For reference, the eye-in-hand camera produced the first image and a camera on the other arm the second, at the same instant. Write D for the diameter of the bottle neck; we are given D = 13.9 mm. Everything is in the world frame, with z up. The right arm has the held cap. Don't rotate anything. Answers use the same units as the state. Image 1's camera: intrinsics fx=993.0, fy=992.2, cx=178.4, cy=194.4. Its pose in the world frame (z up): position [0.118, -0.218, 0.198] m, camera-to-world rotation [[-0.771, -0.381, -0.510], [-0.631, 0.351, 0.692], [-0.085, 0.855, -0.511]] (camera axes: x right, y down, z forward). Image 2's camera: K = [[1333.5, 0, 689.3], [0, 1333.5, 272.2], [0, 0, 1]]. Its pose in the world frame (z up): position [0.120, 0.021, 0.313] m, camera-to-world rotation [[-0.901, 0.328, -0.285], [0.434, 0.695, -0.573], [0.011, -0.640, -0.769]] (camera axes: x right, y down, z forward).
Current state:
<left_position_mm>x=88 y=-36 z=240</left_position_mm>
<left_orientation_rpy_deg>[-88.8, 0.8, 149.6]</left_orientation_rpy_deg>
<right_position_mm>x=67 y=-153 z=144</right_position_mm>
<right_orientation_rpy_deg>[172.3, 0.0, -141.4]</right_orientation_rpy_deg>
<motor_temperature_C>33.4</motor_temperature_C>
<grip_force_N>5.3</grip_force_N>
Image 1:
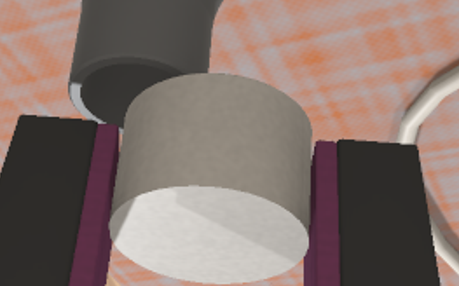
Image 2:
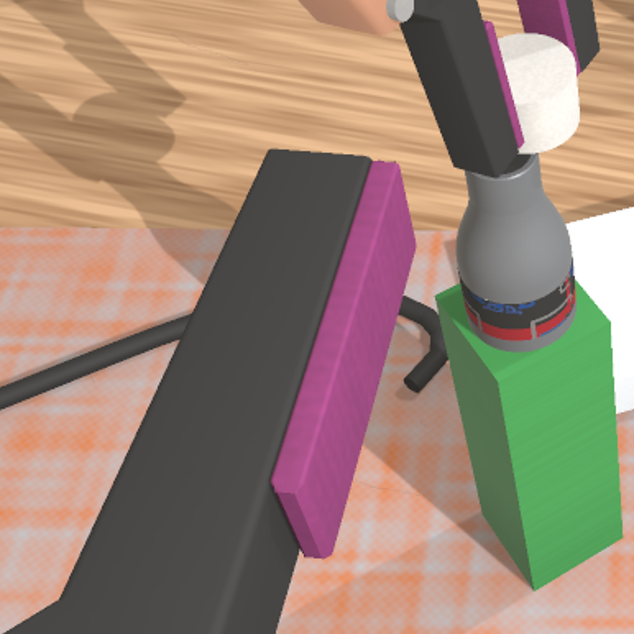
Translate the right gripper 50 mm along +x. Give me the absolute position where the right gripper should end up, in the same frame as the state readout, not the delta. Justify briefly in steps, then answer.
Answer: Now at x=67 y=-153 z=144
Move by x=50 y=0 z=0
x: 67 + 50 = 117
y: -153 + 0 = -153
z: 144 + 0 = 144
Answer: x=117 y=-153 z=144
